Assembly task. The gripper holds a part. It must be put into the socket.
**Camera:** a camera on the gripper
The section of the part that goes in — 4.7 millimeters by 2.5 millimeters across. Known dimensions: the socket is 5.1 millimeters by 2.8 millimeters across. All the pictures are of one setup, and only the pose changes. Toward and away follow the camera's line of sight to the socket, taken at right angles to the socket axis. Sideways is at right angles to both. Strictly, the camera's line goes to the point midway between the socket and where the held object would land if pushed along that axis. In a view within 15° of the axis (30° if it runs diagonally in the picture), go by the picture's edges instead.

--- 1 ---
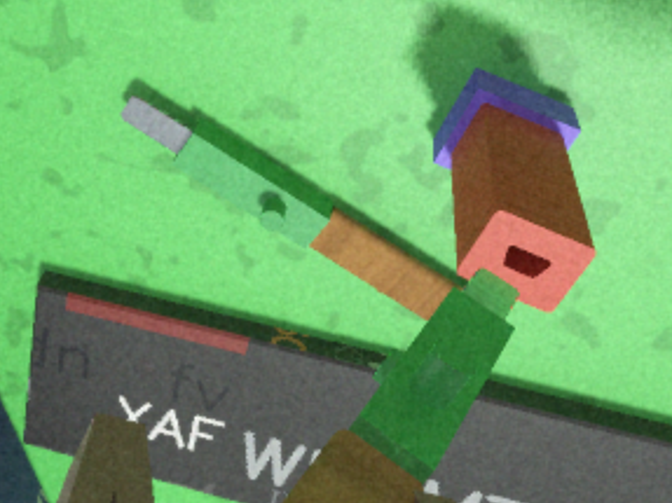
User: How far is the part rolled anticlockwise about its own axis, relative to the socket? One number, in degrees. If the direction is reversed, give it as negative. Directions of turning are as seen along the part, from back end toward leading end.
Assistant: -2
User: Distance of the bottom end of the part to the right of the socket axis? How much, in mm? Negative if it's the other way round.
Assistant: -3.2
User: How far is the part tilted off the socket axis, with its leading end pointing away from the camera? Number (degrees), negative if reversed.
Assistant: 12
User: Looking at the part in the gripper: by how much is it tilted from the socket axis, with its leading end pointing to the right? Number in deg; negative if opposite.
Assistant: 16
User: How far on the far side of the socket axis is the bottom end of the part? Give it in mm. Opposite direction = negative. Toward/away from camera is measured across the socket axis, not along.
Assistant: -4.8
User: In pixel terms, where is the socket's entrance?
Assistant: [525, 262]
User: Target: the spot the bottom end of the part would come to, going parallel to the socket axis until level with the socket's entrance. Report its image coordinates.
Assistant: [488, 229]

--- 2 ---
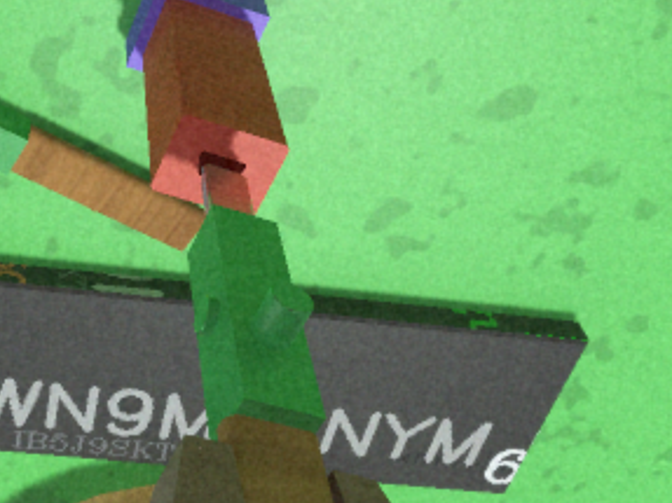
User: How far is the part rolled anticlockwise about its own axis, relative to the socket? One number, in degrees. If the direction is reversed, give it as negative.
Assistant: 0
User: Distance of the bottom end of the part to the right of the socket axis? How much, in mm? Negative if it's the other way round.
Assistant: -0.1
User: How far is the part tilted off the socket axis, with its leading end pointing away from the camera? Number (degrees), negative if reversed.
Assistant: 0
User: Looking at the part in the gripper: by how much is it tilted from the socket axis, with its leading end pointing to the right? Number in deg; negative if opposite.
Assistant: 0
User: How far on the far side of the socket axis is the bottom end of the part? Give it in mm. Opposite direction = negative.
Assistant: 0.2
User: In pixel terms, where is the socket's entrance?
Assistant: [219, 168]
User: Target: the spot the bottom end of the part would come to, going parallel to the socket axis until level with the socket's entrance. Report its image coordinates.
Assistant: [219, 169]

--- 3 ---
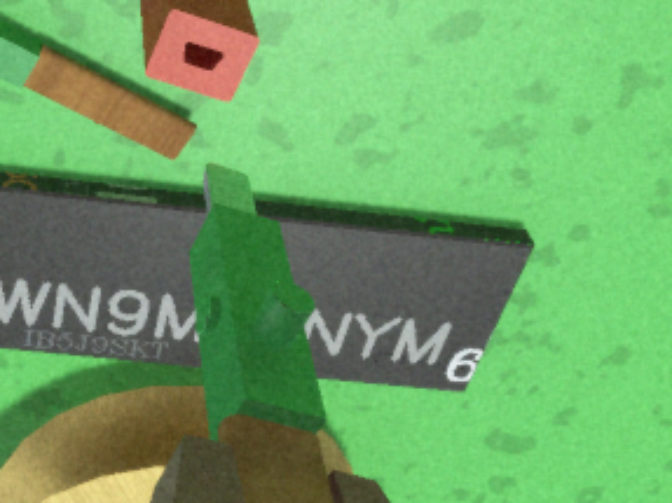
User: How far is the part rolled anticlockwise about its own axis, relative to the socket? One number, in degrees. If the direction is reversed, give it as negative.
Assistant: 0
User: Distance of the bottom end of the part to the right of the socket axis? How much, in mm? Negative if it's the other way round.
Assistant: 0.0
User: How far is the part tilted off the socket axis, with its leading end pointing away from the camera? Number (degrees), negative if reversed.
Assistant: 0
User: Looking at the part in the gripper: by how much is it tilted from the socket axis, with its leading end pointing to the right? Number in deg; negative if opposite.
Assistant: 0
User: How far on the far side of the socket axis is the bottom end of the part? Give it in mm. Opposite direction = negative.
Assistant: 0.0
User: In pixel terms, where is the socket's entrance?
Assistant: [201, 57]
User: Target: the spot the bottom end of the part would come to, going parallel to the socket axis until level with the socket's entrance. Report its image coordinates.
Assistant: [201, 57]

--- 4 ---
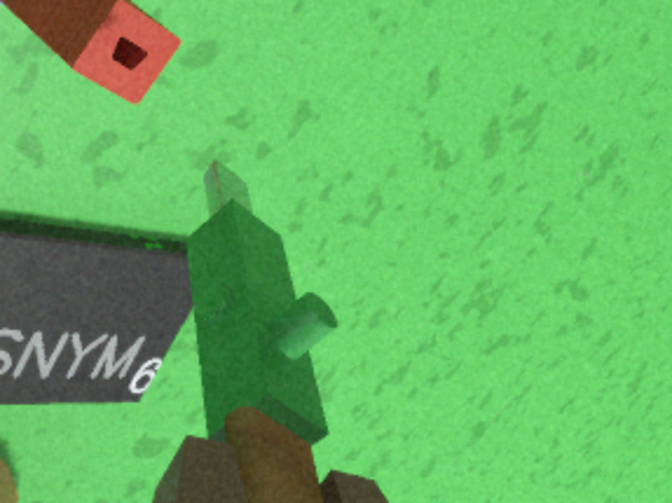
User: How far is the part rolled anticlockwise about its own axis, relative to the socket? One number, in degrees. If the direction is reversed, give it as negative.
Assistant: -1
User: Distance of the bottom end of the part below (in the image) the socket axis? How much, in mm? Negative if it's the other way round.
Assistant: 3.1
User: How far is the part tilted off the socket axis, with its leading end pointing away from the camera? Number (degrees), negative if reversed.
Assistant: 23
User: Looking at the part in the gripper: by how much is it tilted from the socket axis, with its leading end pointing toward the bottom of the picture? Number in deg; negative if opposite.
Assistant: -19
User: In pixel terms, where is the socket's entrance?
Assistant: [128, 54]
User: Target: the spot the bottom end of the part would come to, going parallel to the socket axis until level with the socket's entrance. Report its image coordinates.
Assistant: [113, 76]

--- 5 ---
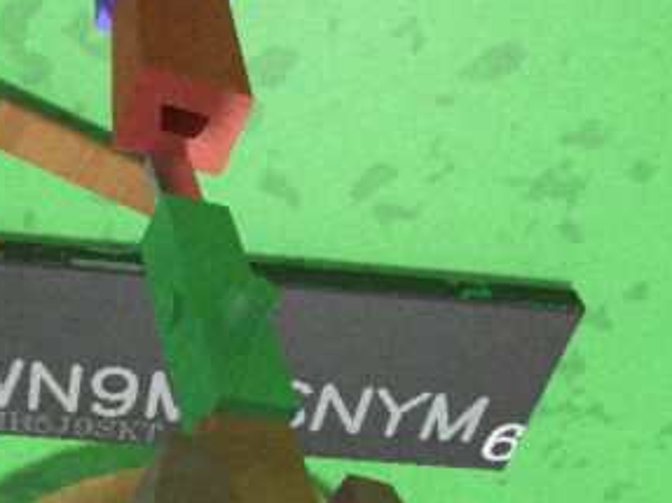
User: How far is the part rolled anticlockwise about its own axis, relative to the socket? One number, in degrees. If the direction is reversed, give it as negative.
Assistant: -1
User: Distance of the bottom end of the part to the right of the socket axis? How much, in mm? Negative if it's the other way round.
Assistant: -2.2
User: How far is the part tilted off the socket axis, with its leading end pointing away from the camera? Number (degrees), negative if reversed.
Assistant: -3
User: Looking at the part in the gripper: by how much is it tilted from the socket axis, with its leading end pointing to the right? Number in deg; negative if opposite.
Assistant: -6
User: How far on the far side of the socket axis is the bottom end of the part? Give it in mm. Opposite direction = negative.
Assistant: 3.8
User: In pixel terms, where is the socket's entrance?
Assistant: [182, 122]
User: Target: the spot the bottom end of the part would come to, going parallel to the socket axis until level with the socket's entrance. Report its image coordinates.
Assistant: [164, 158]
